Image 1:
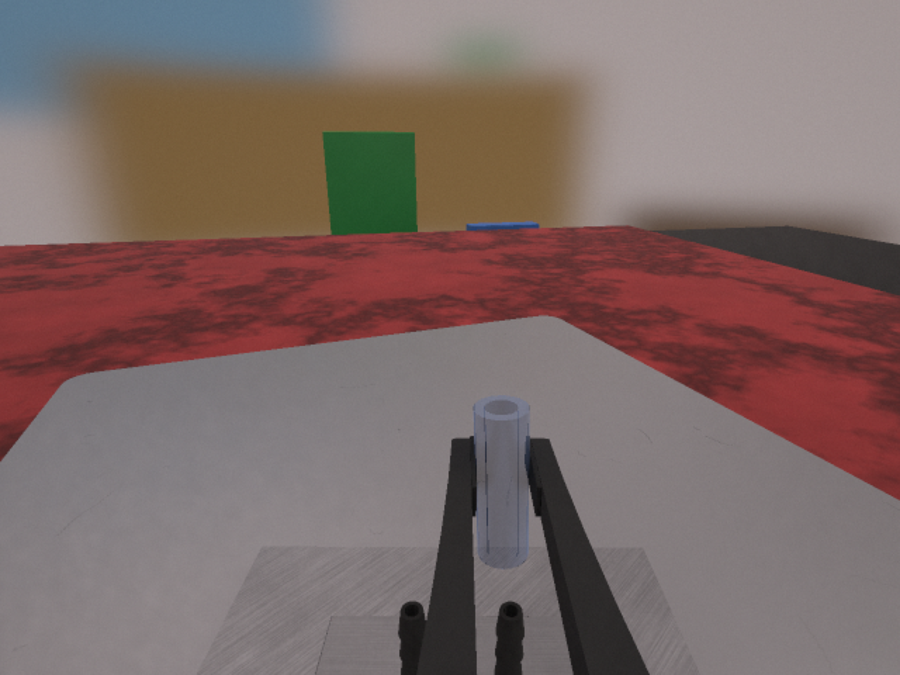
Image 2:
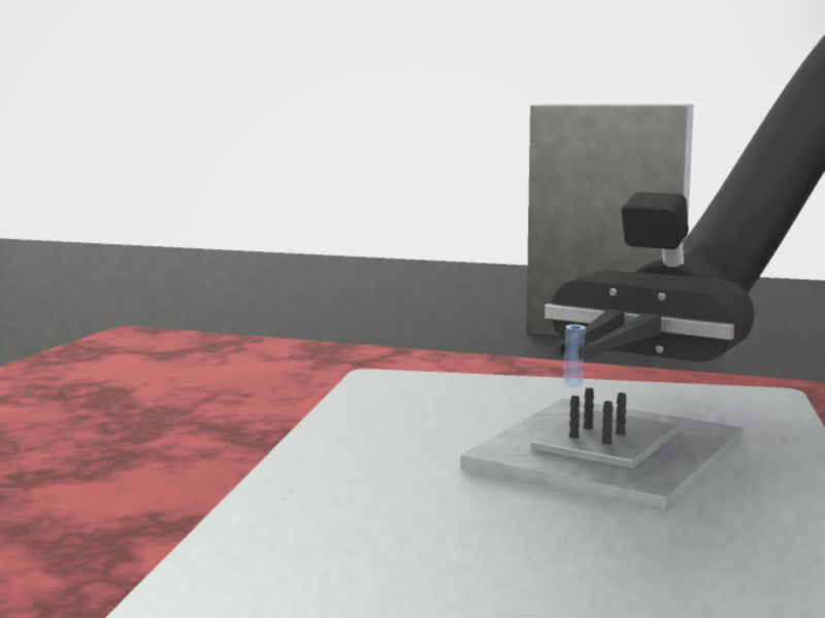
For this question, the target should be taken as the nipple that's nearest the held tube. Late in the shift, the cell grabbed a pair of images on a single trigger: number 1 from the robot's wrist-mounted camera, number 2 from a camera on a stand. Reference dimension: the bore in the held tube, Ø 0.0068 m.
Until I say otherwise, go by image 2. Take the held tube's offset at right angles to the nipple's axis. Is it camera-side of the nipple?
Yes.

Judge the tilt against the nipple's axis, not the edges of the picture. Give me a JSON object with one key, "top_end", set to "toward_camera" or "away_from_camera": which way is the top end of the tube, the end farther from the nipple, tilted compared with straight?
{"top_end": "toward_camera"}

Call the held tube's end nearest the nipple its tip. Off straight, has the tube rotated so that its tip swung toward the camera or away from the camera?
Away from the camera

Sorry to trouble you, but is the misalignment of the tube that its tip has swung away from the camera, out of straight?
Yes

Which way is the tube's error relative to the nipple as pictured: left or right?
Left

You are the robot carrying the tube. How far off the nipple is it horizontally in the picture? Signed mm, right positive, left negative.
-1.5 mm

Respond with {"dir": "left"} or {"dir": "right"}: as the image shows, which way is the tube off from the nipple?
{"dir": "left"}
